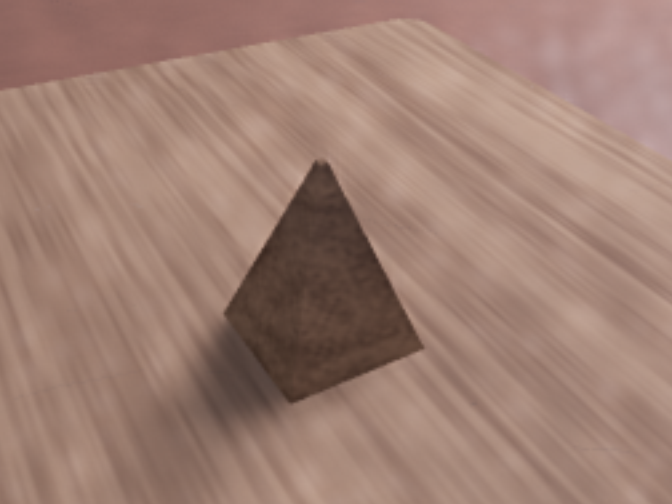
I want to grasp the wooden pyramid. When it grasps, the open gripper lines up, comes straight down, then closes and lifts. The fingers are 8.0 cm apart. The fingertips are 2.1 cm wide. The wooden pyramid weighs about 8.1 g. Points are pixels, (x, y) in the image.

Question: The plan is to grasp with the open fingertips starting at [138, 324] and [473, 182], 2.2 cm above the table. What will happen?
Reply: It's held firmly, and lifts cleanly.
